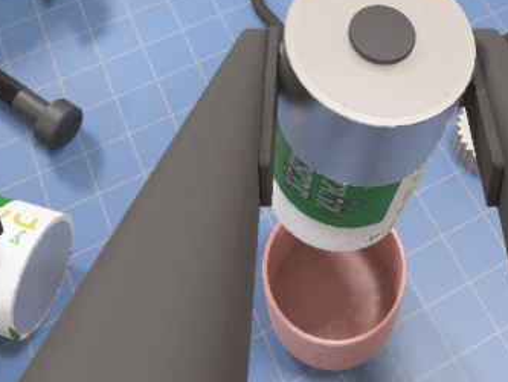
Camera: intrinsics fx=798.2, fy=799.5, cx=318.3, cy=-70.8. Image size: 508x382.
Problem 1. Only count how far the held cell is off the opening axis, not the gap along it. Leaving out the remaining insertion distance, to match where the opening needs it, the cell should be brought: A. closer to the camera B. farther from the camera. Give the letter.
A
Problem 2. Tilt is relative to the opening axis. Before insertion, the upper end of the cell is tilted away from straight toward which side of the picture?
Right
